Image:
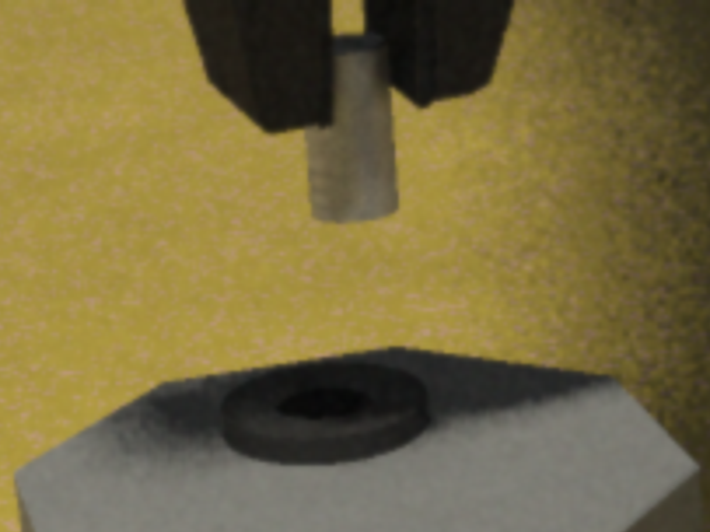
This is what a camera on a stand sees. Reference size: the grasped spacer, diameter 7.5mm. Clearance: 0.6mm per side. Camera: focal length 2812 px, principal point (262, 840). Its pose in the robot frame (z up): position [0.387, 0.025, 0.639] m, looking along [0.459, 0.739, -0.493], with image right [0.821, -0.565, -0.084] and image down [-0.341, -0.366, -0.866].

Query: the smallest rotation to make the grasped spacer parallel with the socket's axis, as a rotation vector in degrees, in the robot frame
[2, -1, 0]
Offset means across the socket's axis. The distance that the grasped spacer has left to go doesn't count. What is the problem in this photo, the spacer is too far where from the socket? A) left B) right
B
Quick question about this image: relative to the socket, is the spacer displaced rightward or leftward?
It's displaced rightward.
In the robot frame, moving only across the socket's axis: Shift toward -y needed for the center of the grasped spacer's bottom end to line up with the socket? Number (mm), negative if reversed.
-9.7
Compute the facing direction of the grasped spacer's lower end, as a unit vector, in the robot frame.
[-0.01, -0.03, -1.00]
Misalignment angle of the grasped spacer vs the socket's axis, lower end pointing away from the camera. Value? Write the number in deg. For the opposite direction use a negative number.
-2.0
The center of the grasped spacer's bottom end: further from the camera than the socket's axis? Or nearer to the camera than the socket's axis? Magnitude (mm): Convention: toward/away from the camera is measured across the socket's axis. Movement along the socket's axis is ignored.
Nearer, 9.0 mm
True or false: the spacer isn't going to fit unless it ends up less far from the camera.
False
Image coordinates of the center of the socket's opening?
(323, 399)
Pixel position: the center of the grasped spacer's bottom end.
(355, 210)
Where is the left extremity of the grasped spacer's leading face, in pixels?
(311, 214)
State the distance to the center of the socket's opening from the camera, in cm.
26.1 cm
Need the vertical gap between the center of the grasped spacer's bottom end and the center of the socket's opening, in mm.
20.1 mm
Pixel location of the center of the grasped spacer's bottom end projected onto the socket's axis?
(307, 183)
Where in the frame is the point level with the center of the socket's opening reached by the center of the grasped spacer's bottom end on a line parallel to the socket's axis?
(370, 432)
